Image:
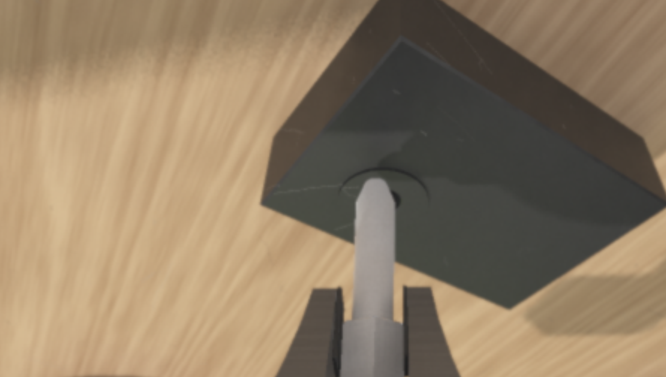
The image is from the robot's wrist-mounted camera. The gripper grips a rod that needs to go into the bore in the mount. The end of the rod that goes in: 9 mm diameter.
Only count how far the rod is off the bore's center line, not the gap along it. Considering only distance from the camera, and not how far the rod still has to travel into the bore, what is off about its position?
It is too close to the camera
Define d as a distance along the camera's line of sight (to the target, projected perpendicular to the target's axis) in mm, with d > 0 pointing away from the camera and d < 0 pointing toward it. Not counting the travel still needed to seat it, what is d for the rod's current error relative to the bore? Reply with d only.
-11.5
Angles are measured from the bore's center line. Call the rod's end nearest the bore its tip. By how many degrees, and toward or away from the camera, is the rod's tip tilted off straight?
10.7 degrees, toward the camera.
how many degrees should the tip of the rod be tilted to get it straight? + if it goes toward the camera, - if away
-10.7°
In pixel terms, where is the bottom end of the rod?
(375, 184)
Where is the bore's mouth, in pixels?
(383, 202)
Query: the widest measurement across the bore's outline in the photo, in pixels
35
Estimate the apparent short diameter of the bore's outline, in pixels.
24
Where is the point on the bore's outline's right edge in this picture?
(400, 202)
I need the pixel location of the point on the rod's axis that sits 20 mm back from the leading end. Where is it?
(374, 258)
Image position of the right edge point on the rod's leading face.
(386, 184)
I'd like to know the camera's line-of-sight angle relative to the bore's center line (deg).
47.8
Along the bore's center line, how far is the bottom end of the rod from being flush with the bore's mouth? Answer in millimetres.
4.6 mm
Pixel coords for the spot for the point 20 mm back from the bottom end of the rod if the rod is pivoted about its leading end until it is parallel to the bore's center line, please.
(374, 249)
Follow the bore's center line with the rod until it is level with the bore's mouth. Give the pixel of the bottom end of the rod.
(376, 171)
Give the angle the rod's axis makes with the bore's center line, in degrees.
10.7
